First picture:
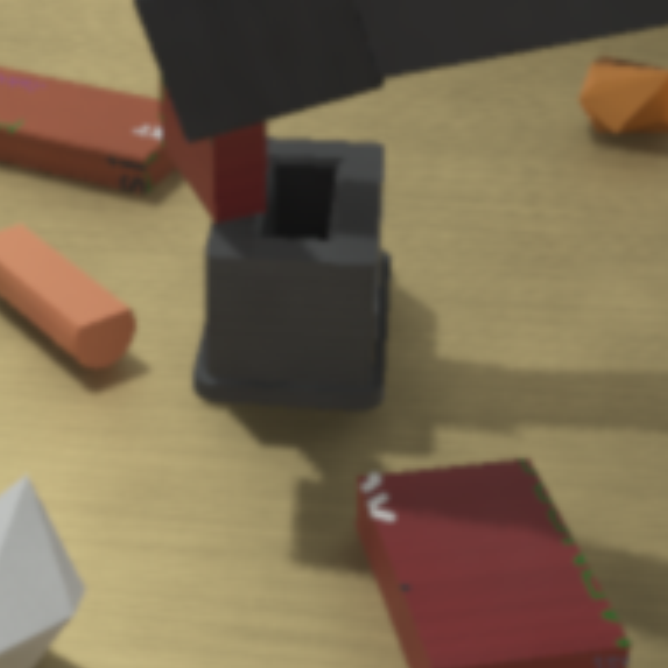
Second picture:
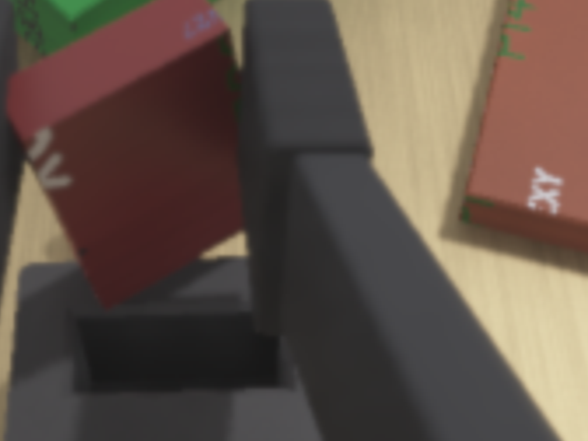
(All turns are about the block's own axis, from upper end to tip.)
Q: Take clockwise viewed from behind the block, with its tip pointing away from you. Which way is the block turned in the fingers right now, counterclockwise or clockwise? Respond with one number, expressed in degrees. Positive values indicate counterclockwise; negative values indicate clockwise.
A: 28.1
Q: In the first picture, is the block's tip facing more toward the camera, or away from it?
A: away
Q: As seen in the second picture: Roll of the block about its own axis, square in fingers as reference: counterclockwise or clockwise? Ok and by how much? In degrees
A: counterclockwise, 28.1°
